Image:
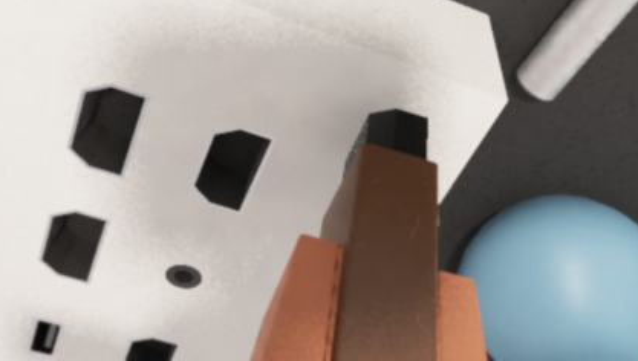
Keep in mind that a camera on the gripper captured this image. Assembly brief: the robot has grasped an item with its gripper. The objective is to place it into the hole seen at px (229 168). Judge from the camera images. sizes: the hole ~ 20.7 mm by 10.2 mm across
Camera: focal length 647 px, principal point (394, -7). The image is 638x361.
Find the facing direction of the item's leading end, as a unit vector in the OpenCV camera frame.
[0.06, -0.61, 0.79]
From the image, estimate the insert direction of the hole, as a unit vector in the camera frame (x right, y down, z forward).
[0.01, -0.49, 0.87]
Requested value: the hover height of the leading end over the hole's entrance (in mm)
4 mm
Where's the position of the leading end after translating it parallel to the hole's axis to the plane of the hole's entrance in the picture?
(383, 128)
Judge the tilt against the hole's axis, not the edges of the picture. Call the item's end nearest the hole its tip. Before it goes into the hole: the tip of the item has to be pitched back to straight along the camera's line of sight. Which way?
Away from the lens
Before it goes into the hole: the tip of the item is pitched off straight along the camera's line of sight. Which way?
Toward the lens
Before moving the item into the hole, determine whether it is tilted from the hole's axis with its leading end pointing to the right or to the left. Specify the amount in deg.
Right, 1°
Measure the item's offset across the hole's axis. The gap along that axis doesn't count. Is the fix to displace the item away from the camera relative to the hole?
Yes
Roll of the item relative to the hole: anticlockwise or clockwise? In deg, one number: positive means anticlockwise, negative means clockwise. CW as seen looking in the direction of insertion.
4
